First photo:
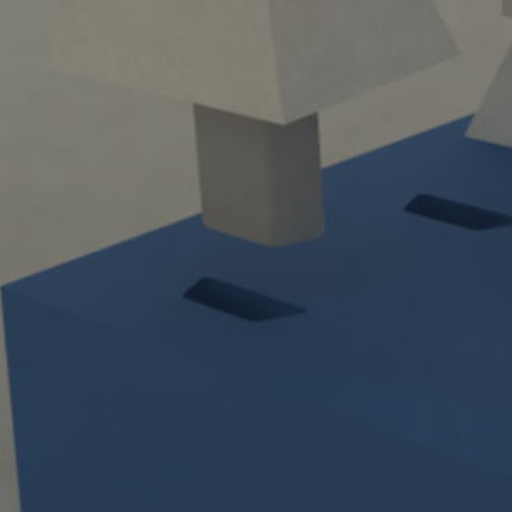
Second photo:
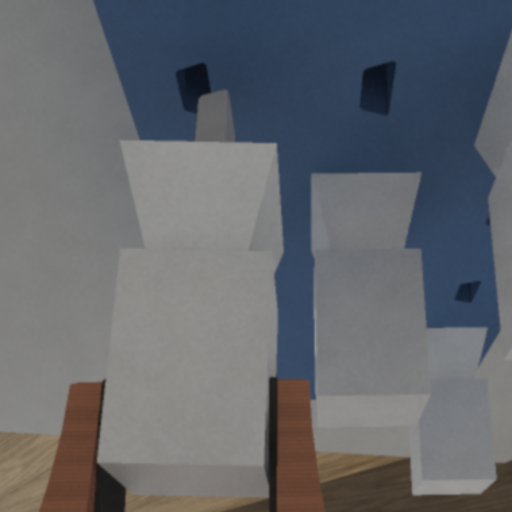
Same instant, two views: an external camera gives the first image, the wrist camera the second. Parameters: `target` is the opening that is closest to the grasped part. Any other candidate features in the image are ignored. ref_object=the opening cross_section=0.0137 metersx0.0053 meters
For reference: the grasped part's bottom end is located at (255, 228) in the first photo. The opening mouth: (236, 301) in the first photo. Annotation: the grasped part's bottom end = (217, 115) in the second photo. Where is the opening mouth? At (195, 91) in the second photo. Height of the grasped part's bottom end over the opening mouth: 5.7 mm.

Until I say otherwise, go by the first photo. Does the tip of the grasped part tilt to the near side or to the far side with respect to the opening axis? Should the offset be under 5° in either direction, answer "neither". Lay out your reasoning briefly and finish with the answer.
If it were straight, the grasped part would be seen about 70° from end-on
It's seen about 69° from end-on
Its tail end leans 70 - 69 = 1° to the near side, so its tip points to the far side
Answer: neither

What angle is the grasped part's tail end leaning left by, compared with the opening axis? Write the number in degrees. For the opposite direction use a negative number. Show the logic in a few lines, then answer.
Tip at (255, 228)
20 mm back along its center line: (241, 20)
If it were straight, that would be at (247, 18)
The difference has a component of 6.2 px left
At about 11.27 px/mm, that's 6.2 / 11.27 = 0.6 mm
Its tail end leans asin(0.6 / 20) = 2° that way, so its tip points right
Answer: 2

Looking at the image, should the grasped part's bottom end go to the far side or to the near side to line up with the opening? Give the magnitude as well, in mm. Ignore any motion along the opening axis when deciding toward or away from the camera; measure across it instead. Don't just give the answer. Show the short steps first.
The first photo: tip at (255, 228), opening at (236, 301)
The second photo: tip at (217, 115), opening at (195, 91)
Let g be the gap along the axis, d the offset away from the first photo's camera, and s the offset to the right in the first photo
s ≈ 2.0 mm
In the first photo it looks 6.6 mm out along the axis: 0.93 g + 0.37 d = 6.6
In the second photo it looks 3.3 mm out along the axis: 0.78 g - 0.51 d + 0.35 s = 3.3
Solving: g = 5.7 mm, d = 3.6 mm
Answer: near side, 3.6 mm
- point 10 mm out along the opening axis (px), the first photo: (232, 199)
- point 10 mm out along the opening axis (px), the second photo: (193, 142)
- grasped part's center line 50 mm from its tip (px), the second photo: (197, 407)
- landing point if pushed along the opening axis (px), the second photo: (218, 86)
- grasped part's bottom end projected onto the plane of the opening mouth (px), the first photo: (257, 285)

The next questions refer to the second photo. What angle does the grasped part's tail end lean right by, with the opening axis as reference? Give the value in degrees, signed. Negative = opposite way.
-2

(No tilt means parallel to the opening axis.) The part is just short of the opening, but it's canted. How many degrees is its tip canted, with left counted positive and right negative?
-2°
